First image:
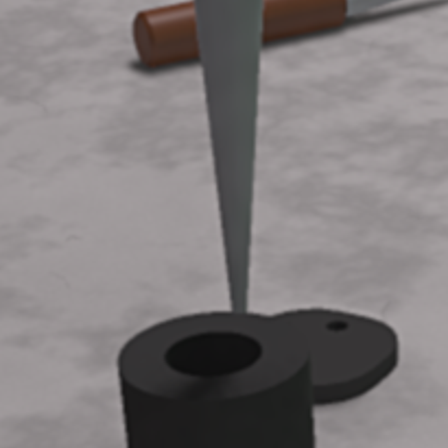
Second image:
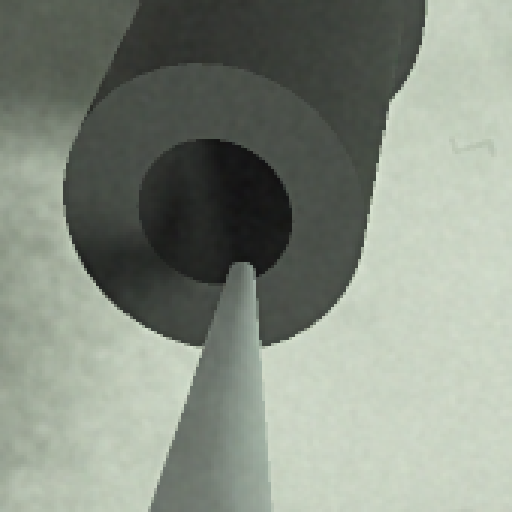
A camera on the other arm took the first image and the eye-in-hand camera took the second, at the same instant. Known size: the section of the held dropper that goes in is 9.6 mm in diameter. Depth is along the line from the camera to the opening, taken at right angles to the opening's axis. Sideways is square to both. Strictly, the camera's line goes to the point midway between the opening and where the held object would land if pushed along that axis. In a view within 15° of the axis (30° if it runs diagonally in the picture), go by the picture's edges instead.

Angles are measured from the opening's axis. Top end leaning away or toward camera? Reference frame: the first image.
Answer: away
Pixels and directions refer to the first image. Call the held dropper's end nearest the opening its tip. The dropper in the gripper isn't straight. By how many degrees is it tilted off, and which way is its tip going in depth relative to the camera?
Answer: 3°, tip toward the camera
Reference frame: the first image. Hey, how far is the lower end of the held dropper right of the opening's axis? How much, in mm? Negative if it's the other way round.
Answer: 3.5
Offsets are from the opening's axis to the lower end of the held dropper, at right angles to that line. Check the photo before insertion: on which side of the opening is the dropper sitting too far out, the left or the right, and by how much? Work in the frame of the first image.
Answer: The right, 3.5 mm
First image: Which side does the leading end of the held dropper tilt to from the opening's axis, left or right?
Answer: left
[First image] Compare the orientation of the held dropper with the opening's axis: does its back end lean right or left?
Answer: right
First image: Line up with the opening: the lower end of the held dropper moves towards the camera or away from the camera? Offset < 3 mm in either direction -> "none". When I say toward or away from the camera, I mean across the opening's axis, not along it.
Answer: none
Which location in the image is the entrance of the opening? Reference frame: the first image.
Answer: [213, 353]
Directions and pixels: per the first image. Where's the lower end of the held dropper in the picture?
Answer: [239, 310]
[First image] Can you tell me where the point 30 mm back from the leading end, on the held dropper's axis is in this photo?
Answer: [230, 61]
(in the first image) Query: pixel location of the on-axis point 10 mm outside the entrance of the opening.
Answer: [206, 277]
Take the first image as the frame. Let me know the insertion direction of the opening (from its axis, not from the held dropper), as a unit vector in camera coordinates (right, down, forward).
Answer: [0.06, 0.84, 0.55]
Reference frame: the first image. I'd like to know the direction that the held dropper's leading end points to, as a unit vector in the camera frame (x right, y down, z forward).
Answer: [0.03, 0.86, 0.50]
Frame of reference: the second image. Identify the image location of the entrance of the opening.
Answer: [215, 213]
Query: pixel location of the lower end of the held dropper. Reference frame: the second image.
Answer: [242, 273]
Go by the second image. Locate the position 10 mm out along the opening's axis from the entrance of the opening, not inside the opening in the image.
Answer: [198, 267]
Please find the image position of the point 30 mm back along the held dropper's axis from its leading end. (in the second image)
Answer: [218, 465]
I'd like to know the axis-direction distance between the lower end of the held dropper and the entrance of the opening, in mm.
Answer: 5.3 mm
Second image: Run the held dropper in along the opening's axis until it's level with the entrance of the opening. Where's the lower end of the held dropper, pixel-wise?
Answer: [249, 245]
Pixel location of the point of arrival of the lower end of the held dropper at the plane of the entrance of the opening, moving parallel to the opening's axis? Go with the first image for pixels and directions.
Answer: [242, 350]
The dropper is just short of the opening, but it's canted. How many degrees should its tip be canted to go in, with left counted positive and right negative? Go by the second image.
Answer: -3°
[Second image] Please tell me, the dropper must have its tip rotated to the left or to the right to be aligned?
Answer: To the right.
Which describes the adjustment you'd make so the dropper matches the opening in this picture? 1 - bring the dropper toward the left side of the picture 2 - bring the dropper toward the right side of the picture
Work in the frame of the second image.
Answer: 1
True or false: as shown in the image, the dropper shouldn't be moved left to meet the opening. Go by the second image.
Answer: False
